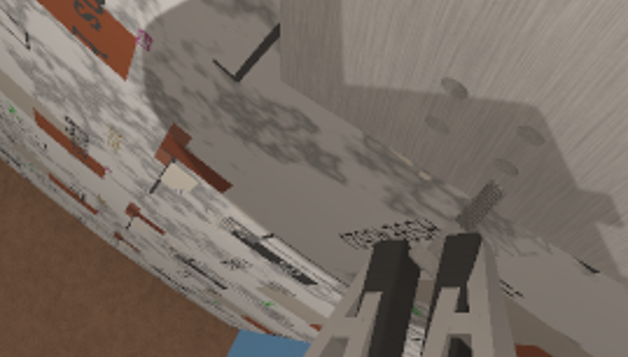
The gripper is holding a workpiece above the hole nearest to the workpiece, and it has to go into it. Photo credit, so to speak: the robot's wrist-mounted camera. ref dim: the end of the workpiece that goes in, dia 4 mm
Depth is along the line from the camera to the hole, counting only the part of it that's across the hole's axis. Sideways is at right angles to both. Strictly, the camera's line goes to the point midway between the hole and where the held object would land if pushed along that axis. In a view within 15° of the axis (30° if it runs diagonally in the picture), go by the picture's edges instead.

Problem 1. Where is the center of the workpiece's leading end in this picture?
[498, 187]
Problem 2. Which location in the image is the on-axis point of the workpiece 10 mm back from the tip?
[458, 229]
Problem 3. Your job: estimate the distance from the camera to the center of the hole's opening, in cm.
12.7 cm
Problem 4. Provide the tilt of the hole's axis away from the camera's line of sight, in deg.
64
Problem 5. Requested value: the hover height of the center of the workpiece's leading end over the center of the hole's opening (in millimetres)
4.7
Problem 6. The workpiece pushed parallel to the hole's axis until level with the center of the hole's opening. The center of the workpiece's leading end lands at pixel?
[510, 165]
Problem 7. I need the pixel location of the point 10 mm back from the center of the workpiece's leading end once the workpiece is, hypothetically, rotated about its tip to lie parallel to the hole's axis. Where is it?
[472, 236]
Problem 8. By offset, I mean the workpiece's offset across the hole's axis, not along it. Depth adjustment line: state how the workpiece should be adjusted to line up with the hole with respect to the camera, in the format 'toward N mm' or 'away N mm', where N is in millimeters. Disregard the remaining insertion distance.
away 1.6 mm
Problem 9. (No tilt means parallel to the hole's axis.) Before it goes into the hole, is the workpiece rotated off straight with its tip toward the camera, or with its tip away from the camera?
It's rotated with its tip toward the camera.
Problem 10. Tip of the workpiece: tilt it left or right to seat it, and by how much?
Left by 15°
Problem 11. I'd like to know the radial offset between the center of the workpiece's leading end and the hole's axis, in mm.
1.7
